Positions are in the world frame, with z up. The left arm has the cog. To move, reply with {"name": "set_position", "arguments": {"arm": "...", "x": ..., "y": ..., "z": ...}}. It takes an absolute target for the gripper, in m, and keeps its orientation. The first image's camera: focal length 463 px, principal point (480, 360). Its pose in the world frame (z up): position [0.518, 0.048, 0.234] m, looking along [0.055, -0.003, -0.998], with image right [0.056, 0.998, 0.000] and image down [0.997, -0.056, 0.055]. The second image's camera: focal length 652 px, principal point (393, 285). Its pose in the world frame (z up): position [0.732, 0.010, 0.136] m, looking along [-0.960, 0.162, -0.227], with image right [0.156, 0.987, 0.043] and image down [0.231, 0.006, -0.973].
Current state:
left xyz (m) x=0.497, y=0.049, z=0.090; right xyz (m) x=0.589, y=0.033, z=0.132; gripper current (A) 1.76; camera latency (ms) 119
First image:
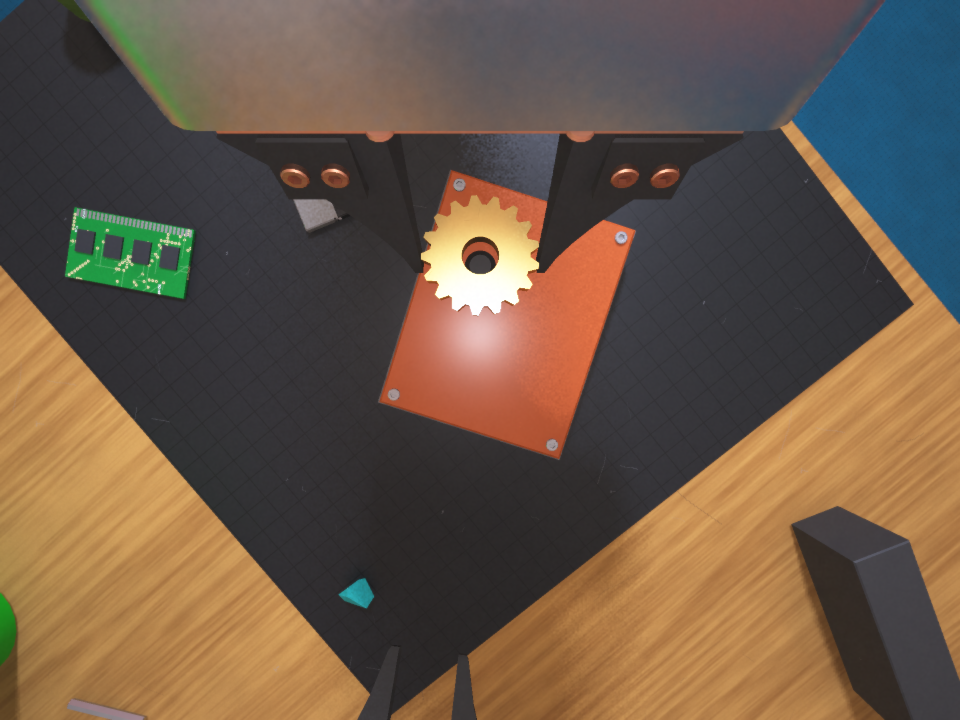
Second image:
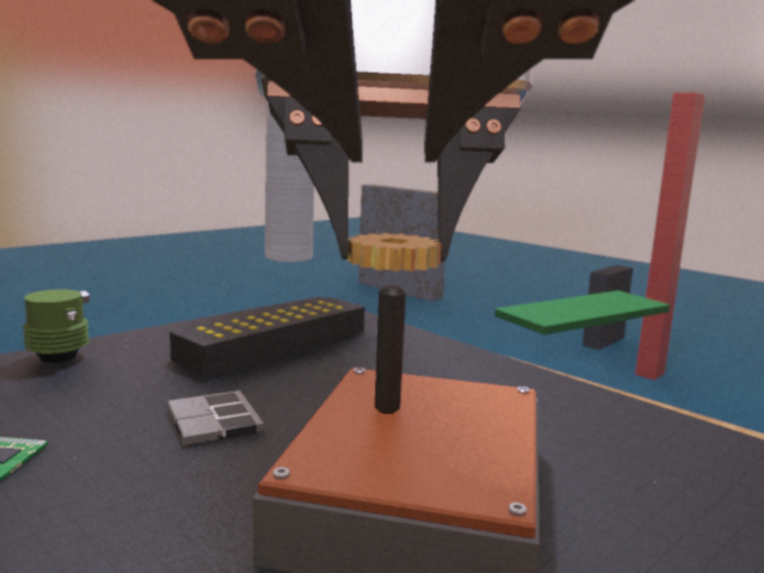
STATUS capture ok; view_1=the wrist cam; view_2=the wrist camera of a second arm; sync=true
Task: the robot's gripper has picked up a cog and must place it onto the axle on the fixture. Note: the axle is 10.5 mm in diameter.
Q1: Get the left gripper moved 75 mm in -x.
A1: {"name": "set_position", "arguments": {"arm": "left", "x": 0.422, "y": 0.049, "z": 0.090}}
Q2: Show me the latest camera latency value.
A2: 119 ms
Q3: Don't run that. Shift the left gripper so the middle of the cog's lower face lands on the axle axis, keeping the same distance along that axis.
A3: {"name": "set_position", "arguments": {"arm": "left", "x": 0.497, "y": 0.049, "z": 0.090}}
